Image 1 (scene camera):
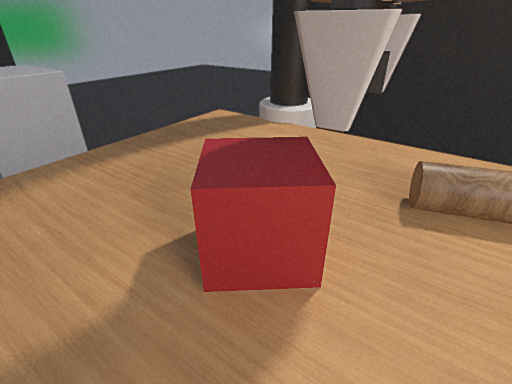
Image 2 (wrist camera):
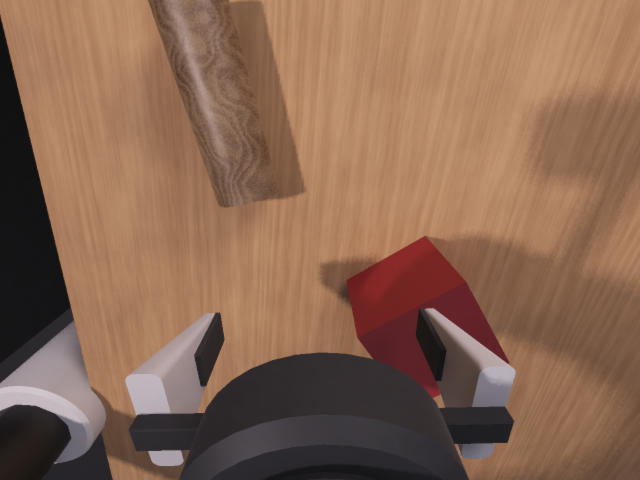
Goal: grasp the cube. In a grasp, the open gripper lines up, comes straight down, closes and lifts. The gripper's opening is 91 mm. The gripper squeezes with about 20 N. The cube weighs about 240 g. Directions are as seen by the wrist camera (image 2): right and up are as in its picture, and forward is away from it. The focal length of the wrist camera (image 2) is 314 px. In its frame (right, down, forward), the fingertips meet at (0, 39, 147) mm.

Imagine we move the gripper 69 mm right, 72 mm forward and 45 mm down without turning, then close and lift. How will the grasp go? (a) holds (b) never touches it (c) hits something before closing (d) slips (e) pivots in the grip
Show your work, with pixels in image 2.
Open fingertips: (353, 361) and (483, 359)
Their height above the table: 32 mm
Way in: clear.
The fingers overlap it by 32 mm from their tips.
They meet a corner or a slope.
That's too steep for friction to hold.
Answer: d

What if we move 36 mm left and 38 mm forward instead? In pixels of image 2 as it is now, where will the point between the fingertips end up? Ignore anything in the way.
(259, 306)

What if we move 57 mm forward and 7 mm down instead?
(320, 312)

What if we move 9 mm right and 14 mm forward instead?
(336, 316)

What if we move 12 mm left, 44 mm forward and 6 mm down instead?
(300, 314)

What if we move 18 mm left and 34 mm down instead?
(281, 396)

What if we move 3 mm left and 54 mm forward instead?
(316, 301)

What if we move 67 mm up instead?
(320, 181)

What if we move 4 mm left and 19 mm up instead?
(311, 284)
